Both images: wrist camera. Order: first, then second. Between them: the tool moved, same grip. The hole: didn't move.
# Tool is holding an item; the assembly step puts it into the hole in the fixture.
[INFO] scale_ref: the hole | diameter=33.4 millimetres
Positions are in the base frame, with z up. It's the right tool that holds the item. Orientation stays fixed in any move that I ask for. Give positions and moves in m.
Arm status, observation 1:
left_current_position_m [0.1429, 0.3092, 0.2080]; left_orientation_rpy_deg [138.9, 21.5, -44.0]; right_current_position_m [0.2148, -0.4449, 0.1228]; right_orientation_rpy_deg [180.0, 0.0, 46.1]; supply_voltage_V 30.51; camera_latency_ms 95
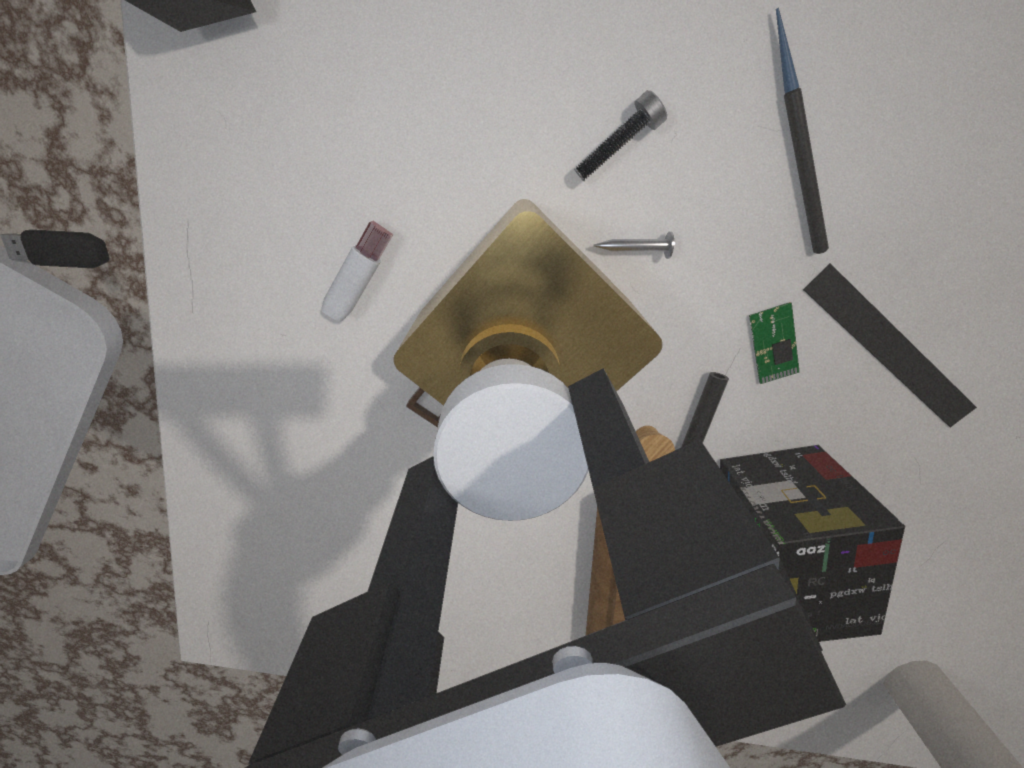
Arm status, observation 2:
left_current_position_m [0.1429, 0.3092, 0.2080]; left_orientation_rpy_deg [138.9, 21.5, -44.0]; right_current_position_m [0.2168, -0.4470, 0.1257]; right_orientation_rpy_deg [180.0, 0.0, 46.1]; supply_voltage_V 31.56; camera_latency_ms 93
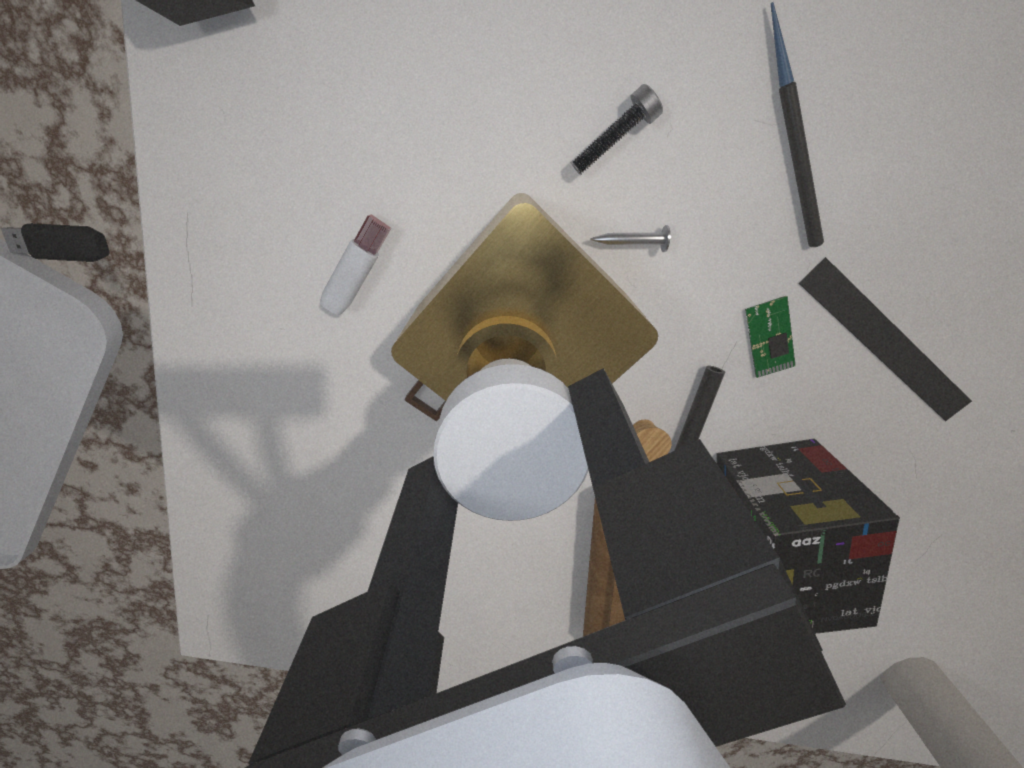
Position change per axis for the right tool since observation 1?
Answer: [0.0020, -0.0021, 0.0029]
